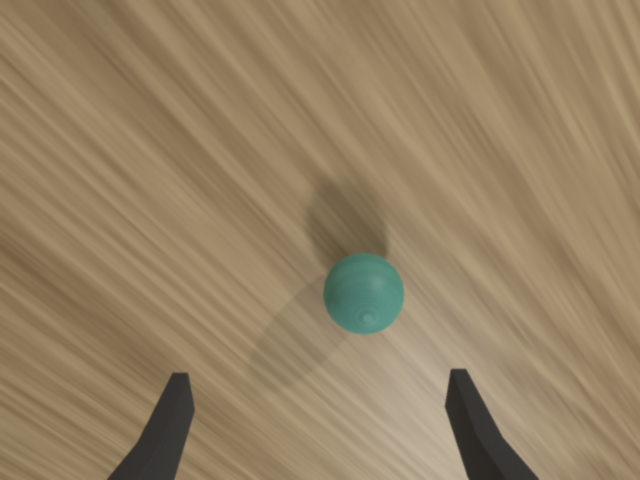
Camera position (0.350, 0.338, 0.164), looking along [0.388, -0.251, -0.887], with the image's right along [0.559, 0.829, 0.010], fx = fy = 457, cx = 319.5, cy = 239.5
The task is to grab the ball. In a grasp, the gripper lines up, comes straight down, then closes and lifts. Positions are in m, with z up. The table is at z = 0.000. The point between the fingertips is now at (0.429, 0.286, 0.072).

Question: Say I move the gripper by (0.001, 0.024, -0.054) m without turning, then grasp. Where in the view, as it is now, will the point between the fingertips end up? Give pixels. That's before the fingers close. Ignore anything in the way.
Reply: (372, 253)

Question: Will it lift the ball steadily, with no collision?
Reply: No

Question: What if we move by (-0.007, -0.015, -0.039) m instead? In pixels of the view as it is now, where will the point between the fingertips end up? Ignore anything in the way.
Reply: (271, 313)

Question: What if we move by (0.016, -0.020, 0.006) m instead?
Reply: (292, 470)

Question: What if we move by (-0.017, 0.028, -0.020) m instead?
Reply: (365, 259)
